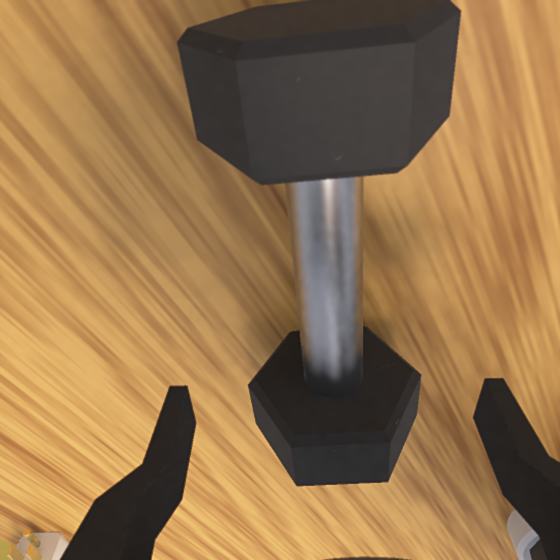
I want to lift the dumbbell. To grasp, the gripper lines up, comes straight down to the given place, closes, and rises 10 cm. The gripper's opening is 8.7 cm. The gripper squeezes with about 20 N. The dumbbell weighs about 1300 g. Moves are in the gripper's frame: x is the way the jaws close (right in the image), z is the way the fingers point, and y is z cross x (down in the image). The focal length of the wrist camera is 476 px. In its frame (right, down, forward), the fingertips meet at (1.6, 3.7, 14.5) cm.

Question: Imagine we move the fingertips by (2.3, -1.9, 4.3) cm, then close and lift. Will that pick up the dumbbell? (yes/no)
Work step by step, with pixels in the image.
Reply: Open fingertips: (266, 272) and (514, 264)
Their height above the table: 2.9 cm
Way in: clear.
The fingers overlap it by 1.5 cm from their tips.
Width at the pads: 2.3 cm
Once gripped, the pads press on it head-on.
Weight: about 1300 g
Center of mass: (328, 277), 0.1 cm horizontally from the middle of where it's gripped
The pads can hold that.
Answer: yes
